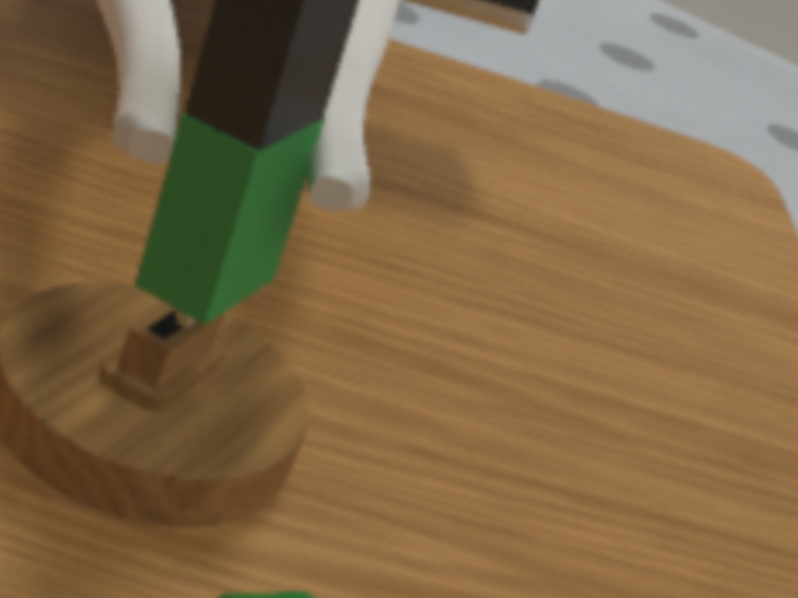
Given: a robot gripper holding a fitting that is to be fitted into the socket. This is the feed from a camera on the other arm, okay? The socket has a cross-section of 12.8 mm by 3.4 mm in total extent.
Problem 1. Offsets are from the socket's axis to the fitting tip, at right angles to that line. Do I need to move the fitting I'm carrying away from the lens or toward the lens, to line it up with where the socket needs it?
I need to move it away from the lens.

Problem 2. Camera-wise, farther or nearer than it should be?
Nearer
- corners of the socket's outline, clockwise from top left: [145, 328], [191, 297], [211, 308], [165, 340]
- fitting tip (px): [195, 317]
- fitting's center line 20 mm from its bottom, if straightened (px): [236, 194]

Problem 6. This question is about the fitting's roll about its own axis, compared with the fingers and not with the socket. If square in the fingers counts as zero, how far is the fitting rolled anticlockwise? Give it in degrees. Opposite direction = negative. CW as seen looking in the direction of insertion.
-31
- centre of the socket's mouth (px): [178, 318]

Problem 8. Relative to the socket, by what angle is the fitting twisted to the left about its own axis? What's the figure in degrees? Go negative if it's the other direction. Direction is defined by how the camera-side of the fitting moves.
2
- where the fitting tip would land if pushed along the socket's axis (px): [189, 335]

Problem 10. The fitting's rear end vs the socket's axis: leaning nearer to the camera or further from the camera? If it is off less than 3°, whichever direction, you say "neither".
neither

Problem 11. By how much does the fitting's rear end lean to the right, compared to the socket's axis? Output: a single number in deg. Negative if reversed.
-1

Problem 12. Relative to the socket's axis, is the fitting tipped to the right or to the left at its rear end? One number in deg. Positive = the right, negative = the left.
-1
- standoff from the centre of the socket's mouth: 0.003 m
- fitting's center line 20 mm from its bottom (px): [233, 192]
